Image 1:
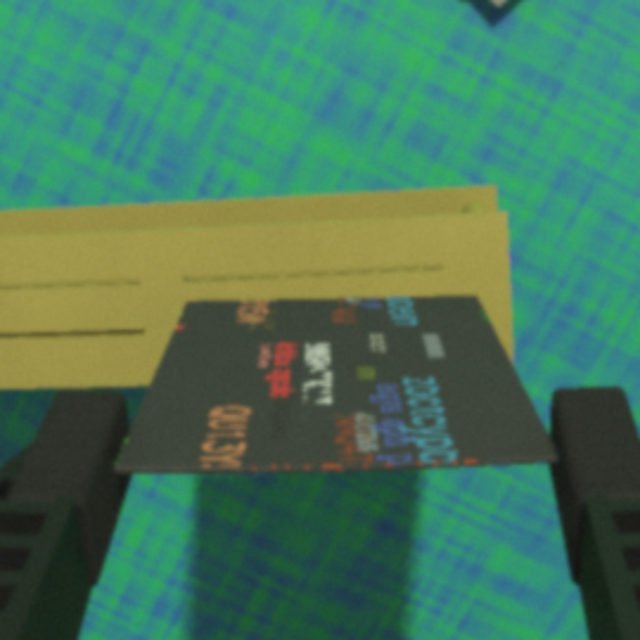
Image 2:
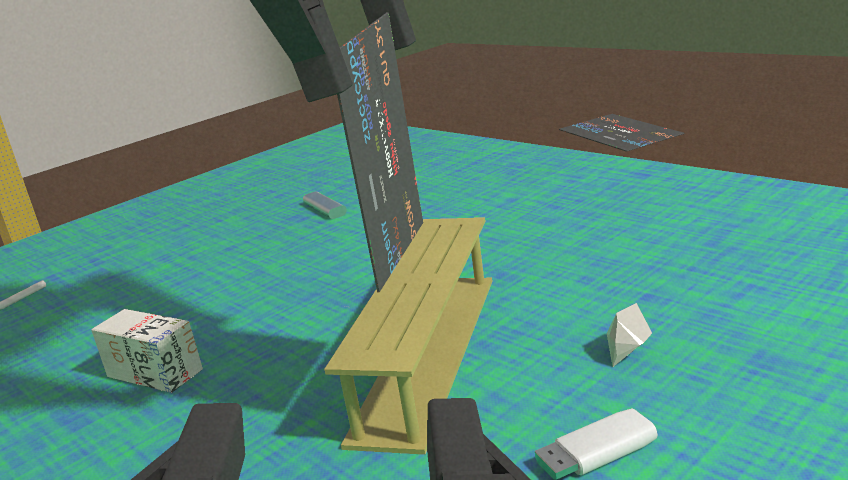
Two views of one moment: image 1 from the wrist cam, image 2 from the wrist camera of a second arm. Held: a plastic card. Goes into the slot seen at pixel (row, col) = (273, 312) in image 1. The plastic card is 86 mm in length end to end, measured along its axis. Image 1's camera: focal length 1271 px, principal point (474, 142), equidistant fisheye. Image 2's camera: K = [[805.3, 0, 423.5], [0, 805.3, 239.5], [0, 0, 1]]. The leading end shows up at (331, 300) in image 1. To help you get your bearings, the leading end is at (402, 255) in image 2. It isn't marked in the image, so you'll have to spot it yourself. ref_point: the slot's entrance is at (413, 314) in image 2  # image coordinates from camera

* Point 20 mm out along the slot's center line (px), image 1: (304, 297)
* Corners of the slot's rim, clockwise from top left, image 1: (187, 276), (438, 263), (439, 270), (188, 282)
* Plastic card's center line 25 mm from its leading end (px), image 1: (332, 335)
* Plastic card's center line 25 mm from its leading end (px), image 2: (391, 196)
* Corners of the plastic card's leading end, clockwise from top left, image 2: (420, 224), (422, 224), (381, 290), (378, 290)
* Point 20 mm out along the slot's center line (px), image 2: (406, 270)
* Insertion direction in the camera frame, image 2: [0.14, 0.91, 0.39]
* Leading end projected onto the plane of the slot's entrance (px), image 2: (412, 321)
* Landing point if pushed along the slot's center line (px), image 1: (340, 265)
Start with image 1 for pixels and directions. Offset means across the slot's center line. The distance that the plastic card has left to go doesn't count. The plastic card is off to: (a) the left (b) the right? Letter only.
b
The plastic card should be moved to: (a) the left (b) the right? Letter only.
a
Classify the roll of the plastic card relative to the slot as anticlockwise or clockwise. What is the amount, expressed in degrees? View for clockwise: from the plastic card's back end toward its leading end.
3 deg clockwise
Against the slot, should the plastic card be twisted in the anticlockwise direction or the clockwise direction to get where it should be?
anticlockwise
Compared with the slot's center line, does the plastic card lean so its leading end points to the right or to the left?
Left
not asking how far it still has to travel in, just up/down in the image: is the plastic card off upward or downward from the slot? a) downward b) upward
b
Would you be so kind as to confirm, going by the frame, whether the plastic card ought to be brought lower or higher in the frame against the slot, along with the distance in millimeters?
Lower, 1.7 mm
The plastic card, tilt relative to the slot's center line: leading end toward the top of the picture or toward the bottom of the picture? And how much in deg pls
1 deg down
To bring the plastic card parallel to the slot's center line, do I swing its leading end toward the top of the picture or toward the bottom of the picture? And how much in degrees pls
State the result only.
1 deg up
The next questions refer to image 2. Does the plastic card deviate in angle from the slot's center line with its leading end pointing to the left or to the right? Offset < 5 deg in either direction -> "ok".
ok
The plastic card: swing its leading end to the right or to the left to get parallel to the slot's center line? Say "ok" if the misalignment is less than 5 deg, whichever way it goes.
ok
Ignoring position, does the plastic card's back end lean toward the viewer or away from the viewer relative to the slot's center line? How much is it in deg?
4 deg toward
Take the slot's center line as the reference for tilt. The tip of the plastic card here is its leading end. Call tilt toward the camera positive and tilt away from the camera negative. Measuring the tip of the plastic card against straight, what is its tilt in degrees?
-4°
